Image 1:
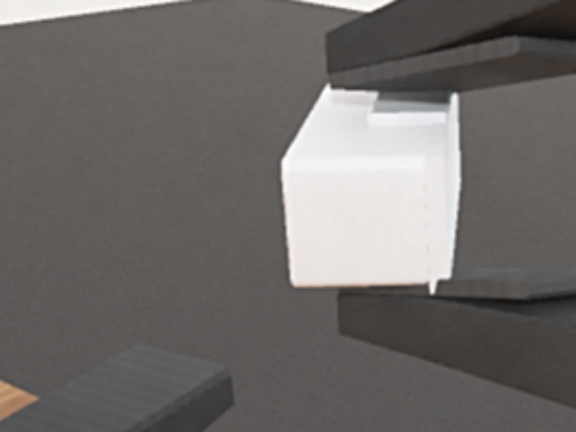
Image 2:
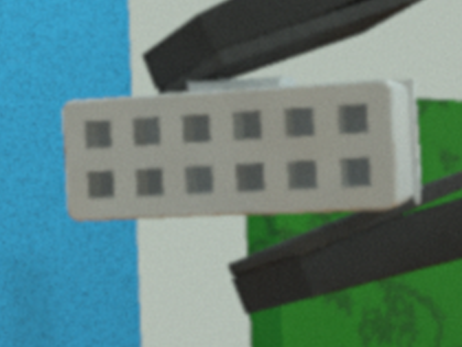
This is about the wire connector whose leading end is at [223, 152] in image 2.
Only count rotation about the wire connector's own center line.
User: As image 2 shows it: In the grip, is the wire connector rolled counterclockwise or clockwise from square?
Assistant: Clockwise
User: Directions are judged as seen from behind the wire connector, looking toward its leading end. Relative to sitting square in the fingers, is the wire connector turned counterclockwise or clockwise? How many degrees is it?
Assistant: Counterclockwise, 18.8 degrees
